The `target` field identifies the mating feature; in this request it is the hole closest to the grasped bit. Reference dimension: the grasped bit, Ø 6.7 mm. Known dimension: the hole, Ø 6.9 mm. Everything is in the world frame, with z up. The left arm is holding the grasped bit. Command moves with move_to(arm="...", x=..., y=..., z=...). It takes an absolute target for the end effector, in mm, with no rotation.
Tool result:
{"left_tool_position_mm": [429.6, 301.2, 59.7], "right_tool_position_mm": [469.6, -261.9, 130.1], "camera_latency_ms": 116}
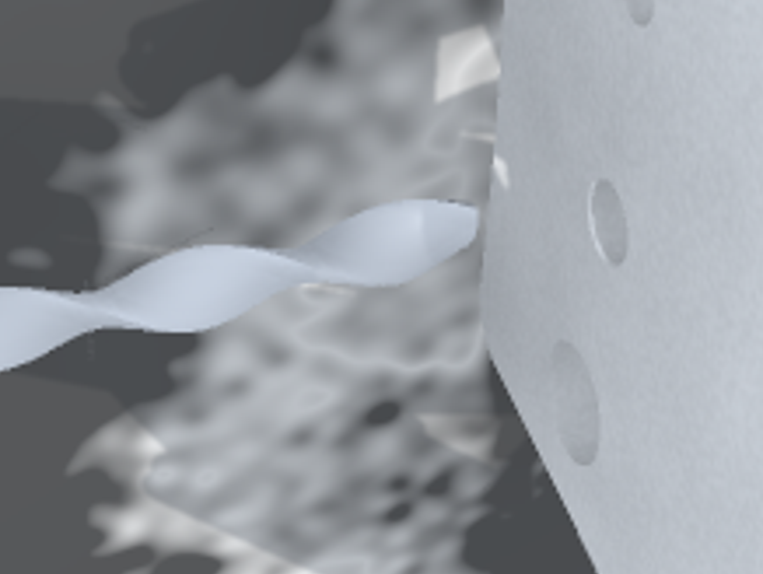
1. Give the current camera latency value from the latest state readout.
116 ms

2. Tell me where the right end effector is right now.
[469.6, -261.9, 130.1]
